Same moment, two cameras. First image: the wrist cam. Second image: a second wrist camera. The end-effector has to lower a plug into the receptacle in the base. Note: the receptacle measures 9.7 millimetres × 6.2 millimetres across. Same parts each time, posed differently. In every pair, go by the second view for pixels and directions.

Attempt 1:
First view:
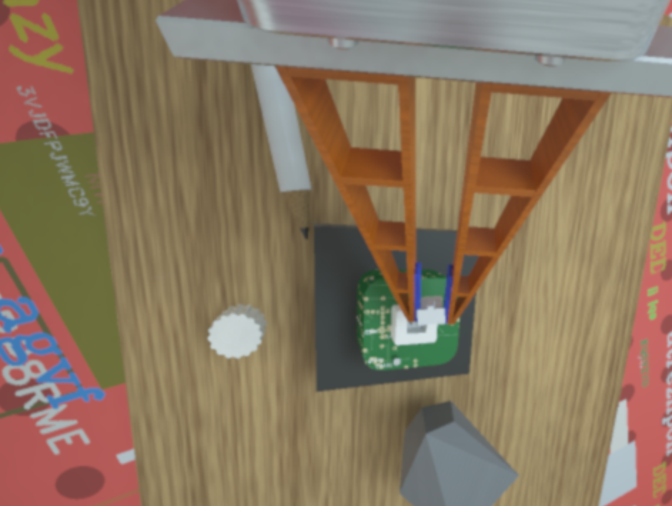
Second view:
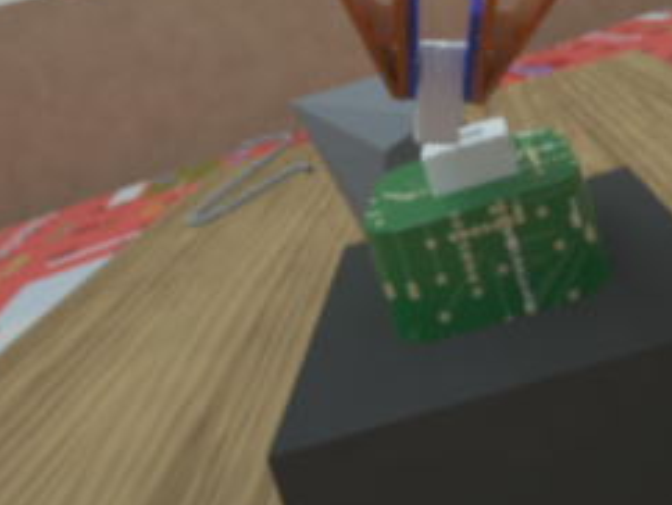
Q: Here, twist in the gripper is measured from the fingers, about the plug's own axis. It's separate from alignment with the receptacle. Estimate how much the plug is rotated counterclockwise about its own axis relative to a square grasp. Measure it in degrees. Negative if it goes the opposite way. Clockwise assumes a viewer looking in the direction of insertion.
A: 7.8

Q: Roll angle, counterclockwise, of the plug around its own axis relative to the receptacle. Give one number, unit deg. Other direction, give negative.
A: 7.8

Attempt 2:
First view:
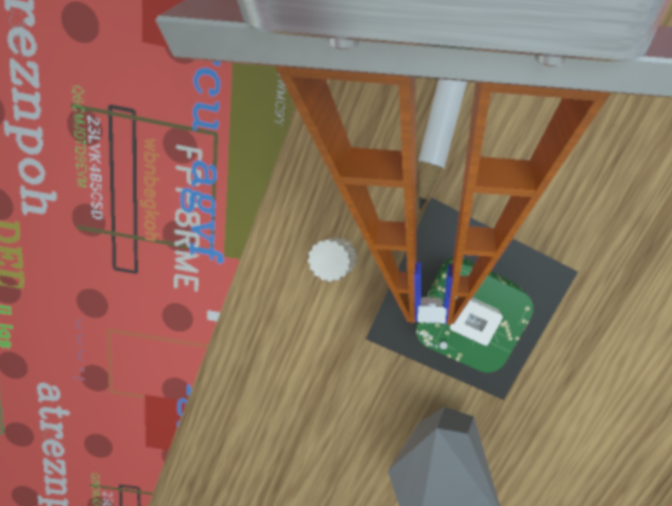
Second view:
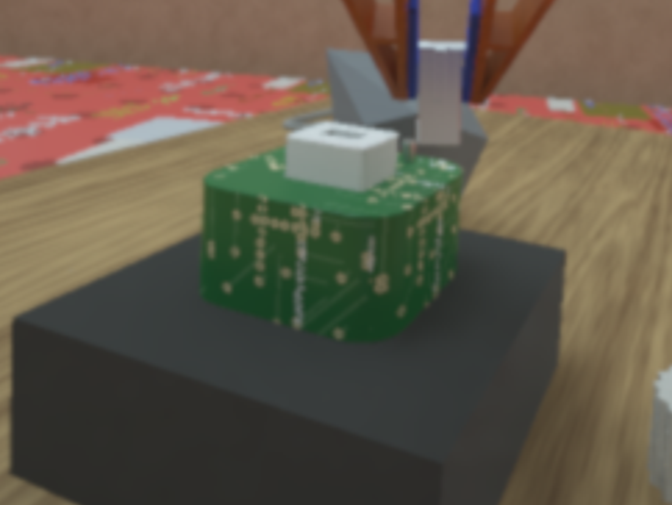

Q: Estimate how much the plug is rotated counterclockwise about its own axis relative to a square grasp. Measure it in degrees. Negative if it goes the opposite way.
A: 0.1

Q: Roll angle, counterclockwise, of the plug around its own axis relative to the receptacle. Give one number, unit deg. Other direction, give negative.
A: 22.3

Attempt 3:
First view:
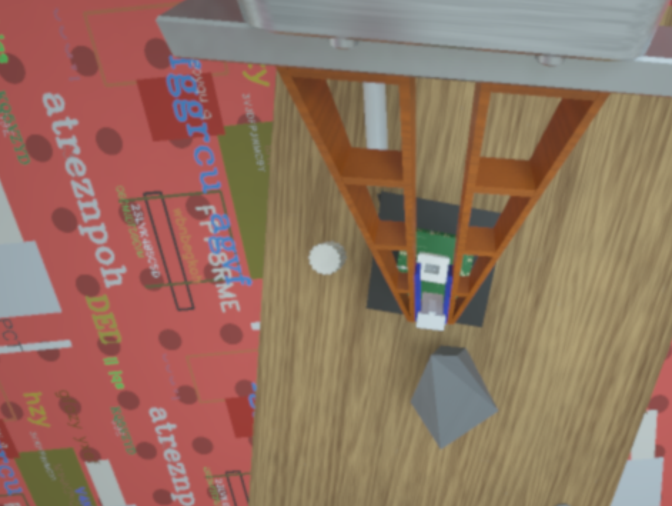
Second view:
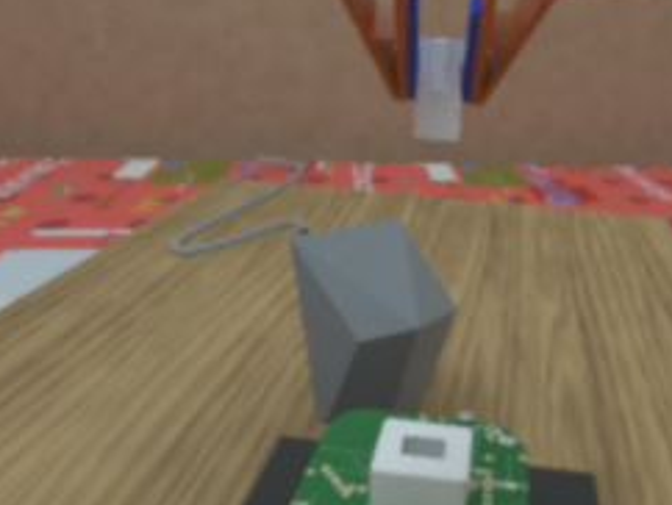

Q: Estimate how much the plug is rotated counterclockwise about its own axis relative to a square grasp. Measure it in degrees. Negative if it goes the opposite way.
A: -3.8

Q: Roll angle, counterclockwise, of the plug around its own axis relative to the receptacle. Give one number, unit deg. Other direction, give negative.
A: 2.5

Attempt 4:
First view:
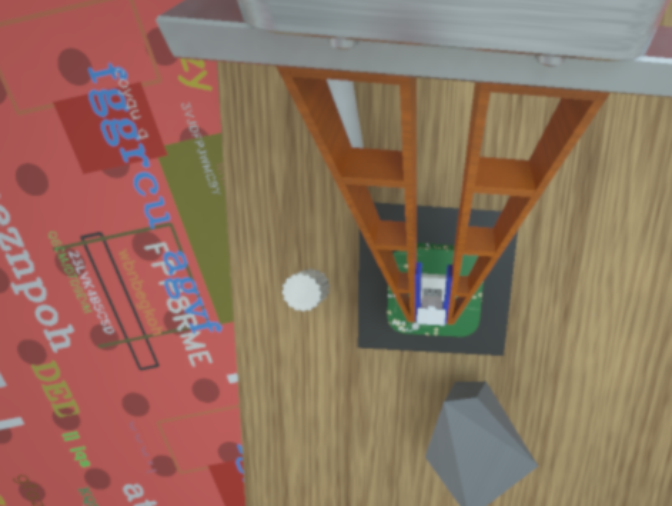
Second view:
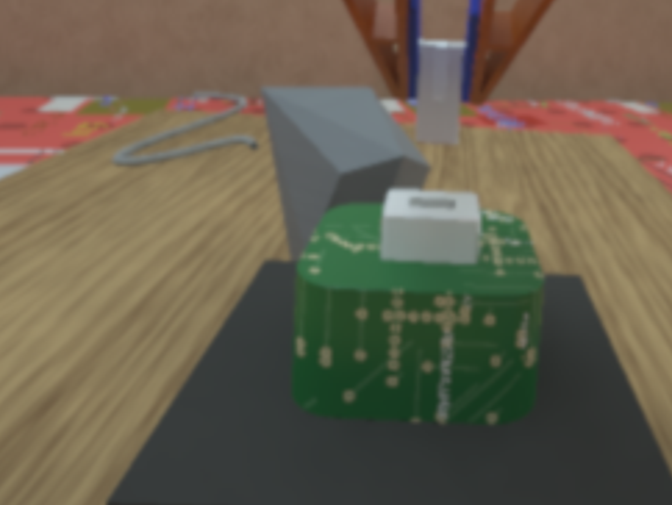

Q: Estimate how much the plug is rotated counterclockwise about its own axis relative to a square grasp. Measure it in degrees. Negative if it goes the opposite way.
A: 0.0

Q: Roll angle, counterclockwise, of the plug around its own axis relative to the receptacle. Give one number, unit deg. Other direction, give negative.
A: 0.0

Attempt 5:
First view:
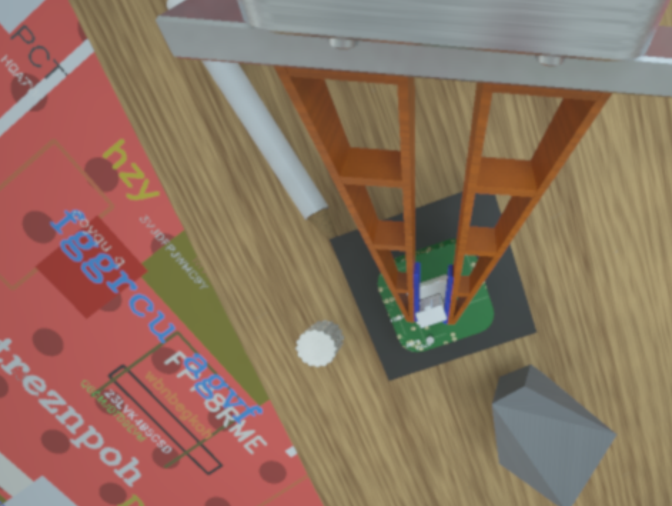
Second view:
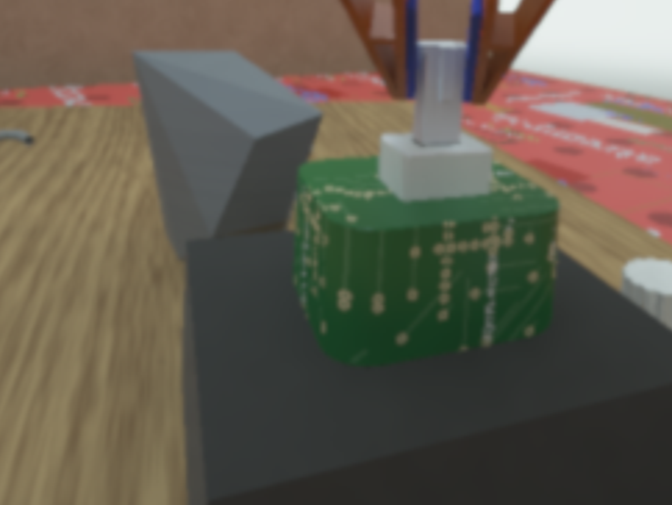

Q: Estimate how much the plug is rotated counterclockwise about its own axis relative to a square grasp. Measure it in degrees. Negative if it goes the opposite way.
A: 23.0

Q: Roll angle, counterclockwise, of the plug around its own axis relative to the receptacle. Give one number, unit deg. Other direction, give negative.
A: 0.0
